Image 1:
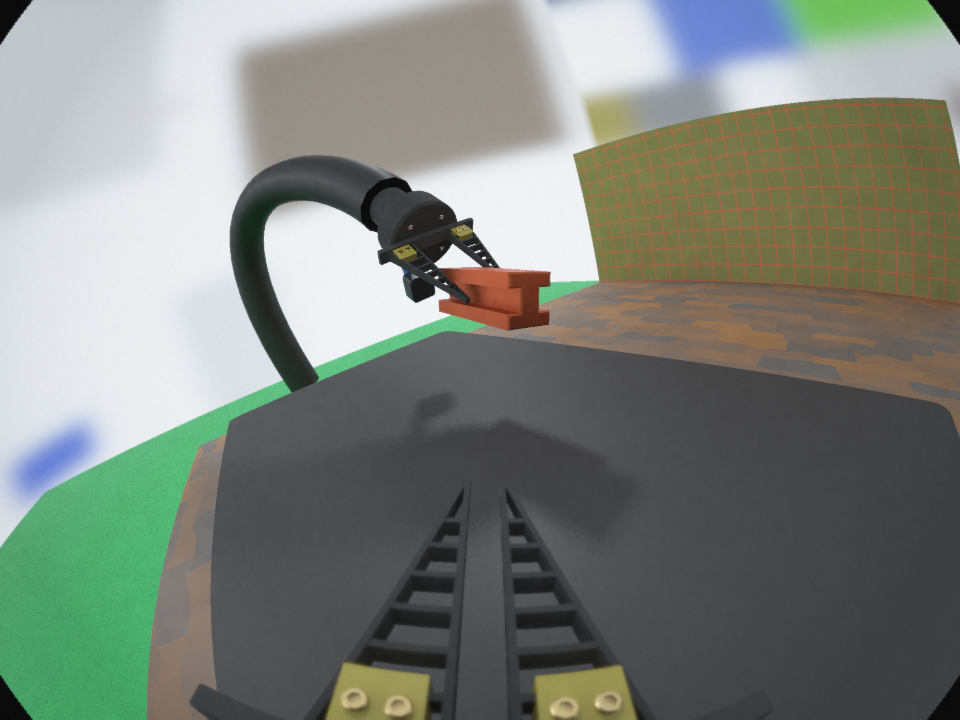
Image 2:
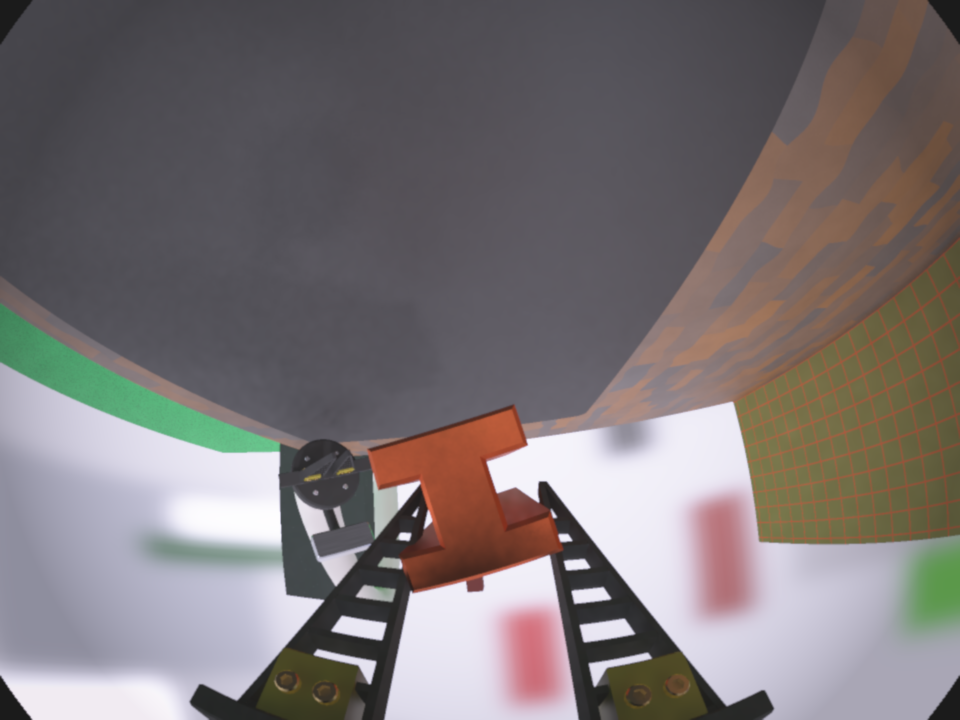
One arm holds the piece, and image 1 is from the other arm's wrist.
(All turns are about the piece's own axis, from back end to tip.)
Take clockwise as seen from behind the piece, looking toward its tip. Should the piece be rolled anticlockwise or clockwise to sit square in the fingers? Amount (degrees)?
18° clockwise
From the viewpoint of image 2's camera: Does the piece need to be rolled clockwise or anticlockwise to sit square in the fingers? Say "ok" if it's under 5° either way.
Clockwise
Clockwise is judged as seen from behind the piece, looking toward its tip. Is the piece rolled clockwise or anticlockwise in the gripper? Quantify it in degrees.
18° anticlockwise
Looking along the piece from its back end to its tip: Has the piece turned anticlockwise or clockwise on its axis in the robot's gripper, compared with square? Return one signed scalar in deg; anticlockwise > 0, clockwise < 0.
18
